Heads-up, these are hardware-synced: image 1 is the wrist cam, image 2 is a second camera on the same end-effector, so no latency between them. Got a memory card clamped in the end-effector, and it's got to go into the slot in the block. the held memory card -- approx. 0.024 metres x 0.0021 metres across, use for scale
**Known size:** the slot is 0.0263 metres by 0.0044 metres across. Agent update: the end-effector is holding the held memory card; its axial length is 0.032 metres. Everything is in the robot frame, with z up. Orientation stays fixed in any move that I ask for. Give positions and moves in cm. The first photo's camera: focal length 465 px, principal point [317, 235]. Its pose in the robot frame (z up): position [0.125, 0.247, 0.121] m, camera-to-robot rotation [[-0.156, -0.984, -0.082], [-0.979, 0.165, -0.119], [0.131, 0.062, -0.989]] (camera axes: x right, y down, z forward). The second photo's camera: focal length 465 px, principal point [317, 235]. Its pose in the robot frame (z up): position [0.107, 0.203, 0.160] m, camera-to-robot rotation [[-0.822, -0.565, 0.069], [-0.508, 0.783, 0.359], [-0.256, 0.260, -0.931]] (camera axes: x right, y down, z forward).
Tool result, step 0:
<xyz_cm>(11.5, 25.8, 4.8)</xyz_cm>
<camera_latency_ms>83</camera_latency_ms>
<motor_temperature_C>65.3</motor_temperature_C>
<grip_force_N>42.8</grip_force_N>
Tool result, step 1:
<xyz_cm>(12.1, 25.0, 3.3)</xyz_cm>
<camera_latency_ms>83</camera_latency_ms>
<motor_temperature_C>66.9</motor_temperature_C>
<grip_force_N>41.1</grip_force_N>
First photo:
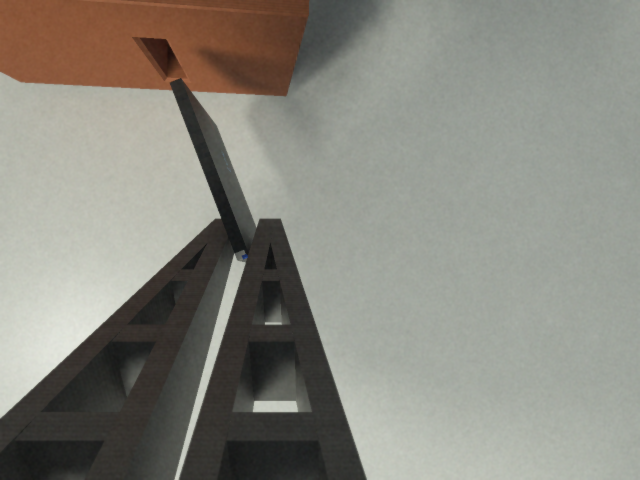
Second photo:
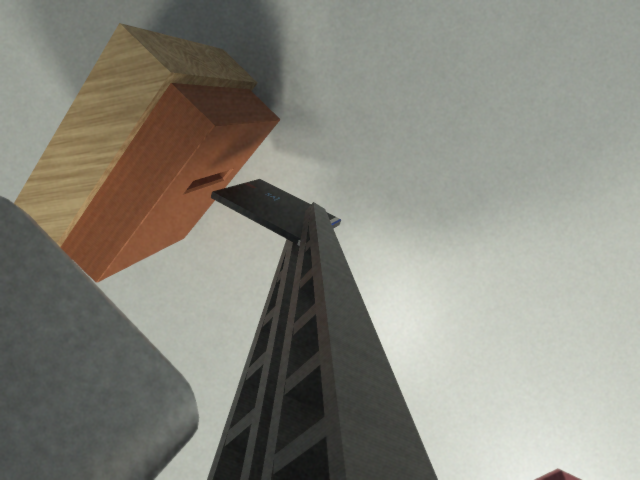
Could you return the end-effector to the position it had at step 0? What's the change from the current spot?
(-0.6, 0.8, 1.5)

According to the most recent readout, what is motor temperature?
66.9 C
